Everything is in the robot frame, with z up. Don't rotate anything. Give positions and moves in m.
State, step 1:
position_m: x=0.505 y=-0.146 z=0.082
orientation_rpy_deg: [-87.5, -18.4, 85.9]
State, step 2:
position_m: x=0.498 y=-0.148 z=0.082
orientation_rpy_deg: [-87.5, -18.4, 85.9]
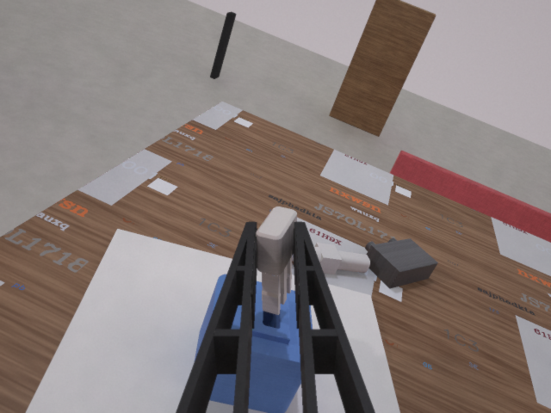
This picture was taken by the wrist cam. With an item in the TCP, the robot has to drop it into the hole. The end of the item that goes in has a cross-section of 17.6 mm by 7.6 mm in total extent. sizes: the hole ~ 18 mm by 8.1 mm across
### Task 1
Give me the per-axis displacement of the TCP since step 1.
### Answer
x=-0.007 y=-0.002 z=0.000
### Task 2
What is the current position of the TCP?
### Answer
x=0.498 y=-0.148 z=0.082
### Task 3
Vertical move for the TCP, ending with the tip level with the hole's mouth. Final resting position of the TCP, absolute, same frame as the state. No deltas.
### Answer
x=0.498 y=-0.148 z=0.074
